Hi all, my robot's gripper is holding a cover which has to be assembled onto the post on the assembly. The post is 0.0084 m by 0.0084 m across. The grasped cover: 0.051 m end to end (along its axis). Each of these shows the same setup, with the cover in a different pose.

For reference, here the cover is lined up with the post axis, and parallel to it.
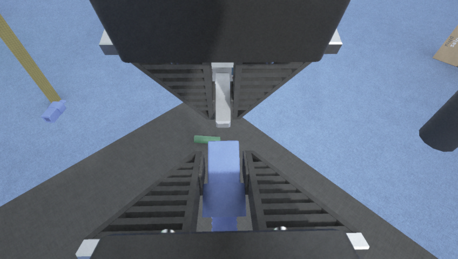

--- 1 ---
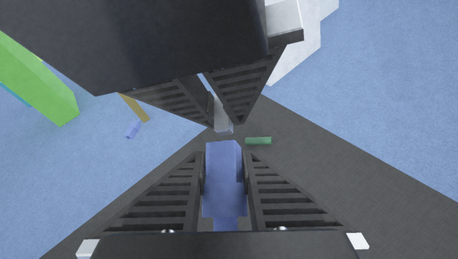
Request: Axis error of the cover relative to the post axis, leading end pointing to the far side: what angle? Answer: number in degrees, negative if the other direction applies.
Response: 0
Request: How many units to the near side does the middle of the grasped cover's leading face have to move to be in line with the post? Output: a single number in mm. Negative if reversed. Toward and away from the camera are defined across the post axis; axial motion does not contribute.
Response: +0.1
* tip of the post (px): x=223, y=133

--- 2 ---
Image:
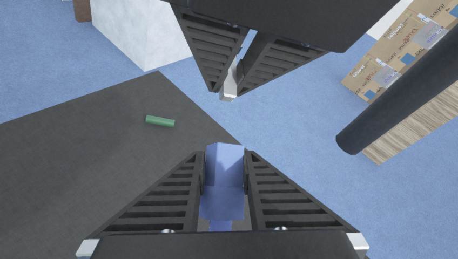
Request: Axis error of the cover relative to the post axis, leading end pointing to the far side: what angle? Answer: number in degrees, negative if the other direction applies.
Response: -7
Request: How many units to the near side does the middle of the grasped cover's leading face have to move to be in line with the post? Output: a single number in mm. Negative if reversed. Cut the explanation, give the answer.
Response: -3.3
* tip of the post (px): x=227, y=99

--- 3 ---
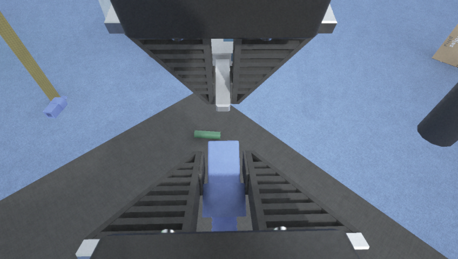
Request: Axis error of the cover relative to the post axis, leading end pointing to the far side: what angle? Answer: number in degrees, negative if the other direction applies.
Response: 0
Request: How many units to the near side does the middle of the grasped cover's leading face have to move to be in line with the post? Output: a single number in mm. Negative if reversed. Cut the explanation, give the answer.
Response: 0.0
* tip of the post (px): x=223, y=109

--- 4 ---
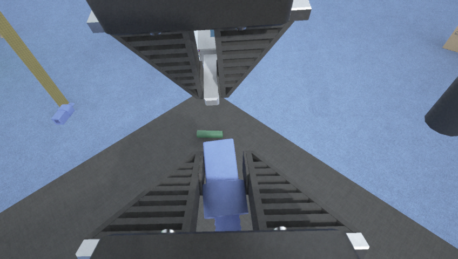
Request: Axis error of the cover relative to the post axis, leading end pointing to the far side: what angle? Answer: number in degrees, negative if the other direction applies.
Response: +2
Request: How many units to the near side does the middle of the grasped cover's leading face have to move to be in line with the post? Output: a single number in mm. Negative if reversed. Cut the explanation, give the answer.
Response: -0.6
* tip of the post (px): x=211, y=102
